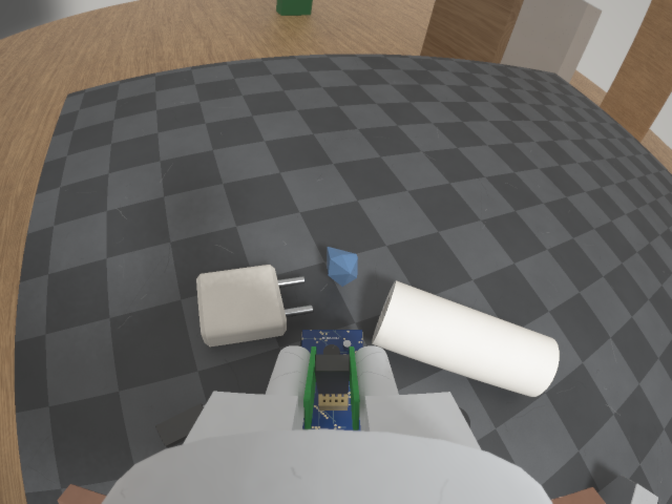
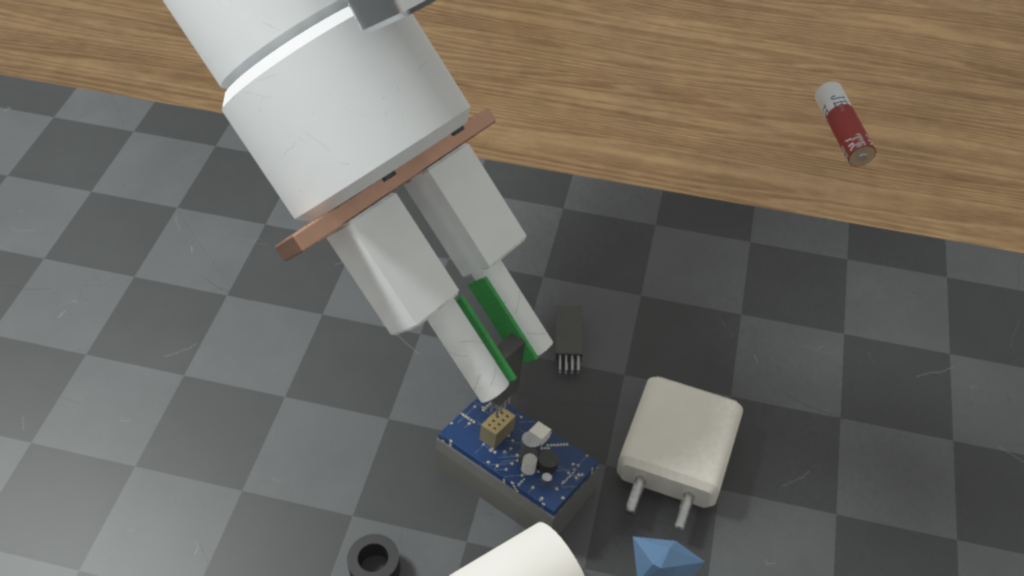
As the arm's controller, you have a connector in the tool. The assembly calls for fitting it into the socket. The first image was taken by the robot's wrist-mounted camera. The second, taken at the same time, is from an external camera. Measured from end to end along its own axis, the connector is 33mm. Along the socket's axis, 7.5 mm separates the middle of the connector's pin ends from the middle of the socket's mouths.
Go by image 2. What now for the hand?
It's lined up and straight, so guide it straight in.
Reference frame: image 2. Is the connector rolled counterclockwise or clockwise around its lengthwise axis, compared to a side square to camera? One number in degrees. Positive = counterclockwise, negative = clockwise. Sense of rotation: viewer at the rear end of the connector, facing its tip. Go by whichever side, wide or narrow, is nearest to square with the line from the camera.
-31
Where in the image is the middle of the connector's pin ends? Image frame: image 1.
[333, 392]
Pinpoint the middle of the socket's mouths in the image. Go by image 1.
[333, 397]
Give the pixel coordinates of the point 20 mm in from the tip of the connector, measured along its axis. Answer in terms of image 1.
[332, 376]
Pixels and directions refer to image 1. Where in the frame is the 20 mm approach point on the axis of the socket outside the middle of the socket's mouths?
[333, 383]
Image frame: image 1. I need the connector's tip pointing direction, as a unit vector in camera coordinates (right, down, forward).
[0.00, 0.63, 0.78]
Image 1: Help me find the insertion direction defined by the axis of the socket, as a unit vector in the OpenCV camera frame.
[0.00, 0.63, 0.78]
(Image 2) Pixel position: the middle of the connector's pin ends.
[500, 407]
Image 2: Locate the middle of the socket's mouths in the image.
[498, 420]
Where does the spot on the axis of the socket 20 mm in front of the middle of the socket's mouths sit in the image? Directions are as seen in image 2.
[503, 384]
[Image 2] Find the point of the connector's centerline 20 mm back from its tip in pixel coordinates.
[505, 371]
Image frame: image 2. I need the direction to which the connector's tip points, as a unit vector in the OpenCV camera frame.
[-0.10, 0.72, 0.68]
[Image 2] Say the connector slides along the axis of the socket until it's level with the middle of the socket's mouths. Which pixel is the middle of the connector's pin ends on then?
[498, 420]
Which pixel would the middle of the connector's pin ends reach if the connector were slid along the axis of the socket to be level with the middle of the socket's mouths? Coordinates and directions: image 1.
[333, 397]
